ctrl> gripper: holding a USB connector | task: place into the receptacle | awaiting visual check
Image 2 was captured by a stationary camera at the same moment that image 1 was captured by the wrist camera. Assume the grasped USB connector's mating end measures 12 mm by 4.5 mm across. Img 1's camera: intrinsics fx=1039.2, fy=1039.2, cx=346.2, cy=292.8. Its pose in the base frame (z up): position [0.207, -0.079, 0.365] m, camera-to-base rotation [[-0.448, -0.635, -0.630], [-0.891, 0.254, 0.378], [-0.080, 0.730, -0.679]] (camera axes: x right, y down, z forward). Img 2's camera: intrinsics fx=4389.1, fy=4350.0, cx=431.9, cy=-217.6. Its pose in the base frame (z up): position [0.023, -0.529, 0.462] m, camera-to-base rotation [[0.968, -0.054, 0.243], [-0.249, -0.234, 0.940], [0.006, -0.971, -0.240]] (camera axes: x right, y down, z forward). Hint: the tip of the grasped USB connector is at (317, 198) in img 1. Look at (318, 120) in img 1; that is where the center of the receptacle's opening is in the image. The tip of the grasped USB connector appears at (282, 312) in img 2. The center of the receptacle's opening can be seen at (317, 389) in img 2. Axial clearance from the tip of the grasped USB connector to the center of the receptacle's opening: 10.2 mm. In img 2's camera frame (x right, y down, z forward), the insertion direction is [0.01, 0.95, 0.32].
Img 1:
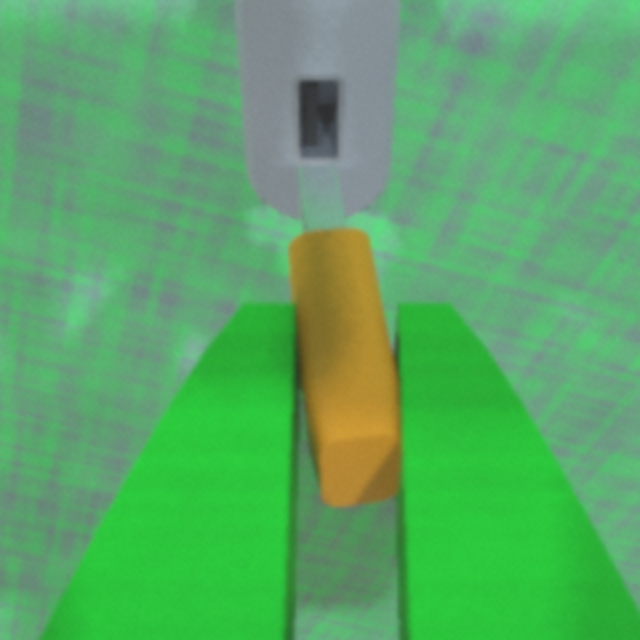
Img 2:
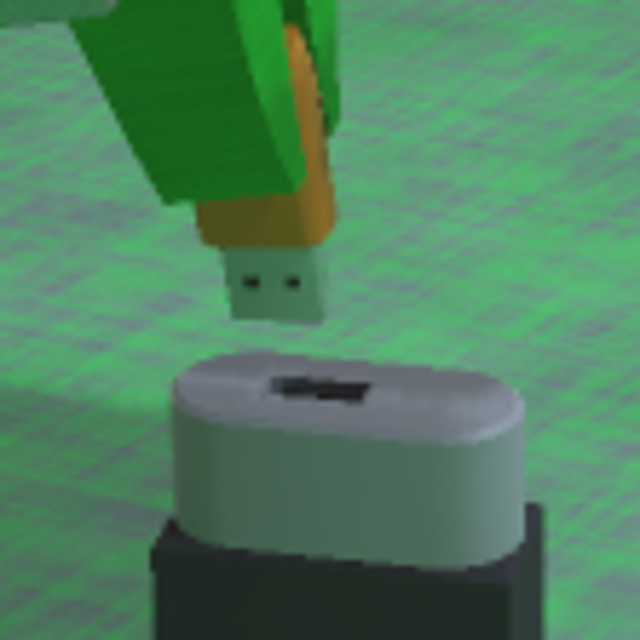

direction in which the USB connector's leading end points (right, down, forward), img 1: [-0.13, -0.78, 0.61]
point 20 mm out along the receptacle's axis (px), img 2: (313, 243)
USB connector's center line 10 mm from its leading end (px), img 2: (271, 244)
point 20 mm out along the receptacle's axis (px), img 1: (316, 228)
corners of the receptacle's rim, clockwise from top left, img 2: (273, 375), (371, 384), (361, 403), (262, 393)
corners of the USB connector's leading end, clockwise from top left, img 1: (298, 165), (335, 162), (335, 228), (300, 231)
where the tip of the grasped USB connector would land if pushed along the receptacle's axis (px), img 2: (284, 386)
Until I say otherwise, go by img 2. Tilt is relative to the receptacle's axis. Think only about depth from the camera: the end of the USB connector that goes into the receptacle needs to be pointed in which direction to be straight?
Toward the camera
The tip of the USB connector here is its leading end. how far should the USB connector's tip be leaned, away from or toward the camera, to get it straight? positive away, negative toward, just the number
-6°
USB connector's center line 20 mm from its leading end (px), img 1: (337, 326)
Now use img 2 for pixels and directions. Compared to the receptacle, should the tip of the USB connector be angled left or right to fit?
Left.
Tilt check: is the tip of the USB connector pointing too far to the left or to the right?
right
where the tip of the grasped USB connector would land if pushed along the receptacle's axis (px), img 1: (318, 146)
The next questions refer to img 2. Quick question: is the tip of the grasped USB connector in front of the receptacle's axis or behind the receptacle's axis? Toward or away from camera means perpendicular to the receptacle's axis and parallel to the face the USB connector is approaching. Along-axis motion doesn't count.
behind
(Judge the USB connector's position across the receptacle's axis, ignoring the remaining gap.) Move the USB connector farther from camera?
No
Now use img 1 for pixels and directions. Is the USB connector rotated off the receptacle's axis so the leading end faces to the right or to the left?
left
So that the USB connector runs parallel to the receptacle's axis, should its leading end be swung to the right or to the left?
right
